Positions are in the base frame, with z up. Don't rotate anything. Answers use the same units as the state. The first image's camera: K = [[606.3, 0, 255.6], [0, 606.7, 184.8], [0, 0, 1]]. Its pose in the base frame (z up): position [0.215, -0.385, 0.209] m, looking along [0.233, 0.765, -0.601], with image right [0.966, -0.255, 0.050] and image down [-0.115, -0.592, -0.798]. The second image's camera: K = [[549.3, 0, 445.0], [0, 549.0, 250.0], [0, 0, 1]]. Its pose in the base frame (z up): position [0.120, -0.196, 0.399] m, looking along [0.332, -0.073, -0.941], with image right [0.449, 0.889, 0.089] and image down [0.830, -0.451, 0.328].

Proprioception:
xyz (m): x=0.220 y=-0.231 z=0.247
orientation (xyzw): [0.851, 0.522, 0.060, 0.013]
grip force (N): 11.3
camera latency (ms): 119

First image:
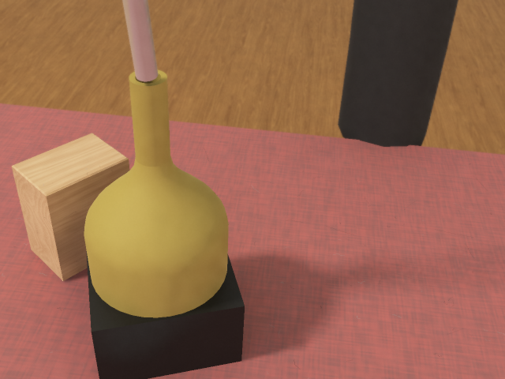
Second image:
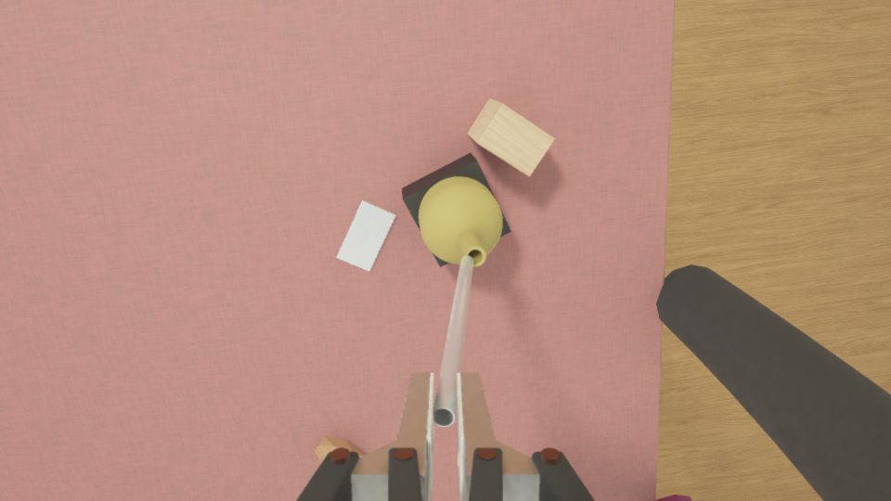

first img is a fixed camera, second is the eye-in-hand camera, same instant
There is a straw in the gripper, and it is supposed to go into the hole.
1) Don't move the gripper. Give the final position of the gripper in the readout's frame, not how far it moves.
x=0.220 y=-0.231 z=0.247

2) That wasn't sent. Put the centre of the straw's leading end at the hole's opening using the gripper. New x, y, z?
x=0.221 y=-0.226 z=0.244
